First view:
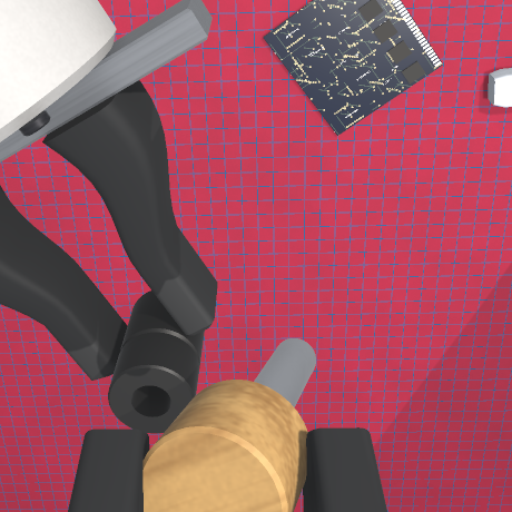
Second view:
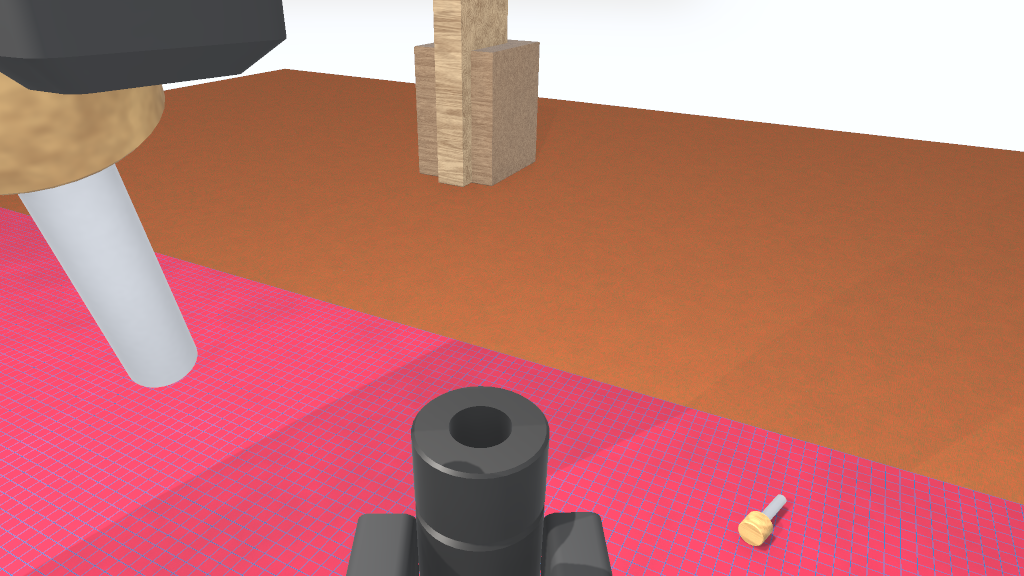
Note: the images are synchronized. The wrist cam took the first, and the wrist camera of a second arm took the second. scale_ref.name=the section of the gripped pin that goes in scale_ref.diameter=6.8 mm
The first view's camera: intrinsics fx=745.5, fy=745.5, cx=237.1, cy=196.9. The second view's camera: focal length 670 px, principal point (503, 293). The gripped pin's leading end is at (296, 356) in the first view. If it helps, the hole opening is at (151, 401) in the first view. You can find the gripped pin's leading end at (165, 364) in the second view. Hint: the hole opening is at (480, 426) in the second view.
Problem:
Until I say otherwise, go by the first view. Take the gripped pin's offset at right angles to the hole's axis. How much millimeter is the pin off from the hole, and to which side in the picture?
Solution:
24.7 mm to the right
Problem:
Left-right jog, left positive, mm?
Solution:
24.7 mm
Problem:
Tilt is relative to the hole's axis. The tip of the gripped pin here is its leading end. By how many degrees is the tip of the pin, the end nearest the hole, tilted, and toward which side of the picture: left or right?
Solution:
16° to the right
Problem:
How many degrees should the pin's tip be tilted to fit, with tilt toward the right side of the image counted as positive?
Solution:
-16°
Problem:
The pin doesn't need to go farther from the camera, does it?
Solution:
Yes, it does.
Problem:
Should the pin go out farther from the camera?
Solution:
Yes
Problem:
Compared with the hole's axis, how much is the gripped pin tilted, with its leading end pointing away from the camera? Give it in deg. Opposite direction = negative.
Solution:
15
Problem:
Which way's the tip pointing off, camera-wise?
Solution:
Away from the camera.
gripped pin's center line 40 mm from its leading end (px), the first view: (223, 479)
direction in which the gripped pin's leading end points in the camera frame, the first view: [0.28, -0.14, 0.95]
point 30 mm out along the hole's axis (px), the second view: (481, 188)
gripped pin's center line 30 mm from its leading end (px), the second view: (42, 129)
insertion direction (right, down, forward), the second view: [-0.02, 0.87, 0.49]
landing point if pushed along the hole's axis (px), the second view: (188, 448)
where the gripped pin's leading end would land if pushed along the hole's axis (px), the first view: (294, 315)
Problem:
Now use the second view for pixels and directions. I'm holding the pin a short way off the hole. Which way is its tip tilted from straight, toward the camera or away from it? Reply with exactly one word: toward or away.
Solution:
away
